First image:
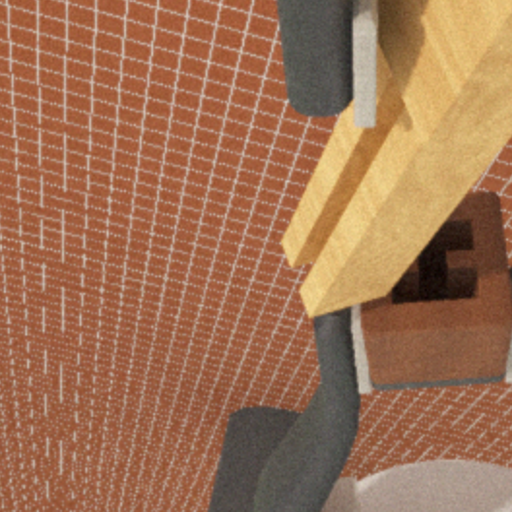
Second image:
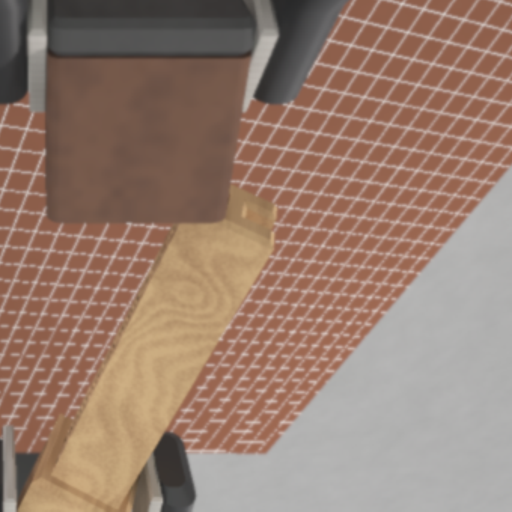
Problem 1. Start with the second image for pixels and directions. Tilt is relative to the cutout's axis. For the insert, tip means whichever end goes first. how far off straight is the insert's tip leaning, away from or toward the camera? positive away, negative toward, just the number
+7°

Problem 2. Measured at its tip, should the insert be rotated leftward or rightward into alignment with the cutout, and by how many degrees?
Leftward, 17°

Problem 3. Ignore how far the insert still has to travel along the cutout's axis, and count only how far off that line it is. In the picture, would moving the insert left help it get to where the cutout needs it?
Yes

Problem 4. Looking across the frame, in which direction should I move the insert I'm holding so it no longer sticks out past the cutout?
To the left.
